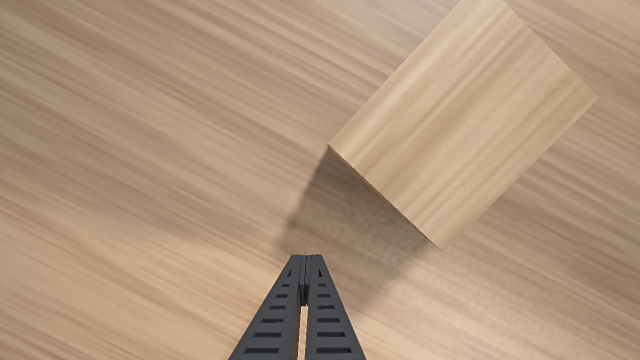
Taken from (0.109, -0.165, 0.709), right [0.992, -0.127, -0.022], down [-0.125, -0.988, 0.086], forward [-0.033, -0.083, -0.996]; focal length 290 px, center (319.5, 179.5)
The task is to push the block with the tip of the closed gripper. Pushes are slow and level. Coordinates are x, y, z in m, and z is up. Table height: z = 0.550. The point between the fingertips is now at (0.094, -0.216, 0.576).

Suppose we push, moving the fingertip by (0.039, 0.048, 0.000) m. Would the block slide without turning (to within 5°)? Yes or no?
No

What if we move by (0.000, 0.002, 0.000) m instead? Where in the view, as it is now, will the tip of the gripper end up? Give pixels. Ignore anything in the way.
(306, 261)

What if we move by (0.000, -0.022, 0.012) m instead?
(312, 326)

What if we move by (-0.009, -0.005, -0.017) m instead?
(293, 265)

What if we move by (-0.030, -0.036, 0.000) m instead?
(255, 344)
